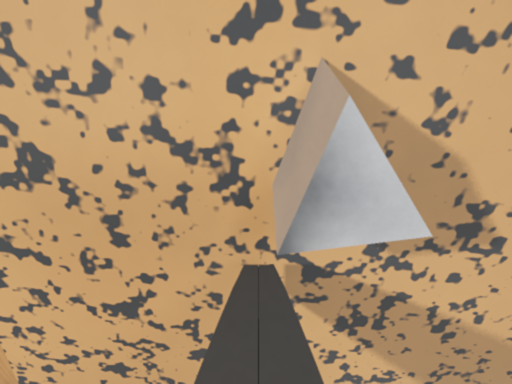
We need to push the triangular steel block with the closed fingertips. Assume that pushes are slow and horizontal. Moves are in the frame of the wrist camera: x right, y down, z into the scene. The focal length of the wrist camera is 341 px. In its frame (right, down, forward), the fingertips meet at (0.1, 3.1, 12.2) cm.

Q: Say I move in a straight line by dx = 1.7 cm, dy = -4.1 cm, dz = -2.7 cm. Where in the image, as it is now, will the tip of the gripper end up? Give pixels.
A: (322, 156)

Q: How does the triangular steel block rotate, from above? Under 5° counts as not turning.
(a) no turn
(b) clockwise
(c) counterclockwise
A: b
